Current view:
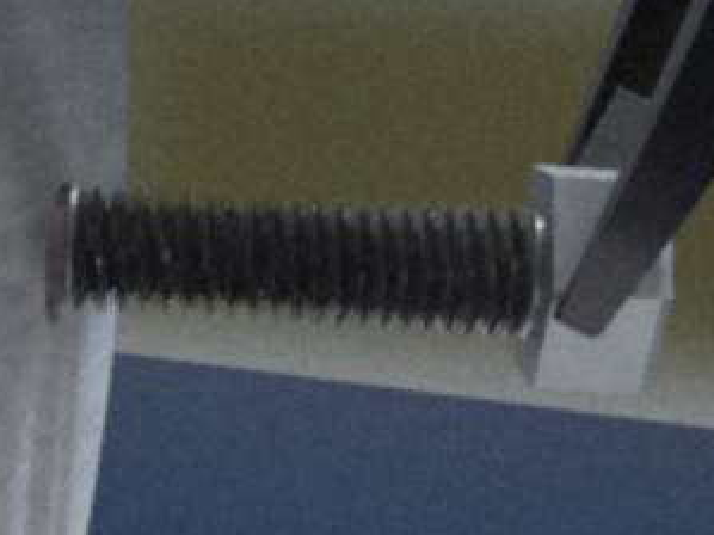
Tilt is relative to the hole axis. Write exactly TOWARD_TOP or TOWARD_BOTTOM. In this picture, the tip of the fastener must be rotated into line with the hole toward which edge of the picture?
TOWARD_TOP
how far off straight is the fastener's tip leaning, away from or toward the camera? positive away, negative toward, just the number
-5°
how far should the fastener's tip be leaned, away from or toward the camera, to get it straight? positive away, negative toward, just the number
+5°
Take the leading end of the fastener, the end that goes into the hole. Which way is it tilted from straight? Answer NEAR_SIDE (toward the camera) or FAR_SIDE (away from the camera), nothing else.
NEAR_SIDE
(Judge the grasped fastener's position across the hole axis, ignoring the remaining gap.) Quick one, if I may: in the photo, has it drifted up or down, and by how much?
Up, 1.4 mm
